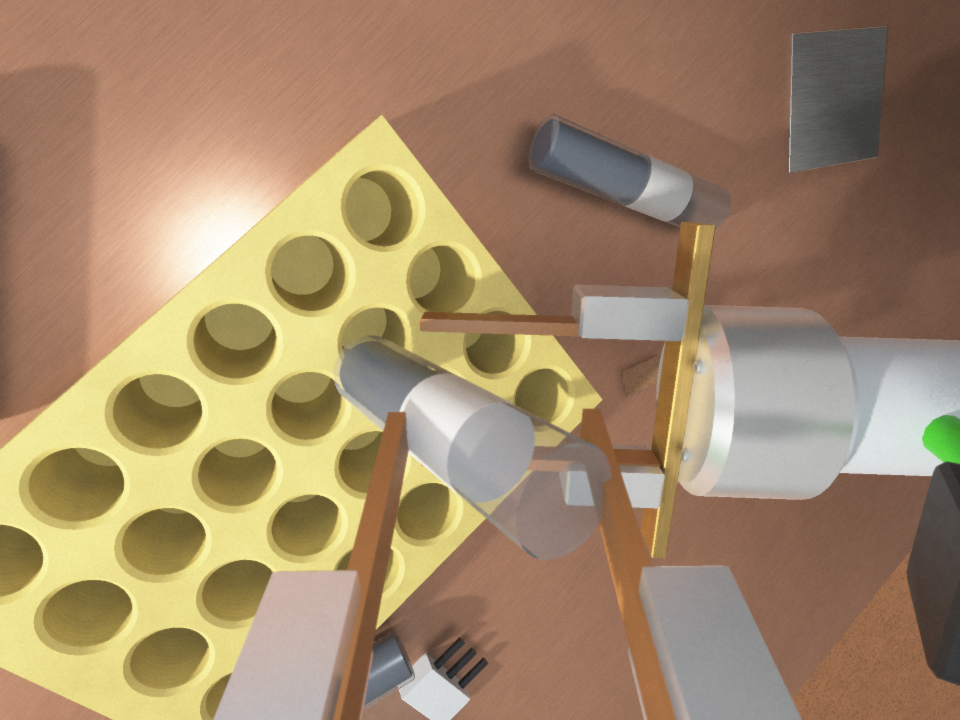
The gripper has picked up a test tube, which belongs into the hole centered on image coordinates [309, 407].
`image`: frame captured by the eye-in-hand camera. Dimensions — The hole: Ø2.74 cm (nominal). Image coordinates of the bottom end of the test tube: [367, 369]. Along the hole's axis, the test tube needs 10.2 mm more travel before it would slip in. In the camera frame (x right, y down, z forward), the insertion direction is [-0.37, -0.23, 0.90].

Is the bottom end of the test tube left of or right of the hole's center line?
right
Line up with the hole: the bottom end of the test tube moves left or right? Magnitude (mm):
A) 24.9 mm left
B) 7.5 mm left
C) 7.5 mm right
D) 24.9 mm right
A
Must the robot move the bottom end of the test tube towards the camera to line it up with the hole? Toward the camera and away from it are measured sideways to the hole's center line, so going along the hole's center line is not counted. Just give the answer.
no
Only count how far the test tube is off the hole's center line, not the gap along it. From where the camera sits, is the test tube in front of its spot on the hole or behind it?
in front
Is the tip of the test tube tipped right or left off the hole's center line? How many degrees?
left, 10.3°
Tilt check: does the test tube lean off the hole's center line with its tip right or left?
left
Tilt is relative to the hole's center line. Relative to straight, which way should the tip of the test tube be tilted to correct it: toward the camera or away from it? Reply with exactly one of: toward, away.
away
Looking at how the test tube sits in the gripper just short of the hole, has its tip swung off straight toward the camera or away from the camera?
Its tip has swung 5.6° toward the camera.
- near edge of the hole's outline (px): [294, 376]
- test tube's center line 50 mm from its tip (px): [431, 412]
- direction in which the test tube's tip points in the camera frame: [-0.54, -0.24, 0.80]
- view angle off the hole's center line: 18.9°
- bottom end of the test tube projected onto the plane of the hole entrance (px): [362, 363]
